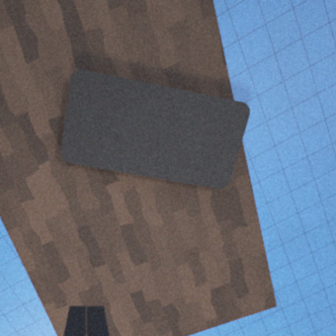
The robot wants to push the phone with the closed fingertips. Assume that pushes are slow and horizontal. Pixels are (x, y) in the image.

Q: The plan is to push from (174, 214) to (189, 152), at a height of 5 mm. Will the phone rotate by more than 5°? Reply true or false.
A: true
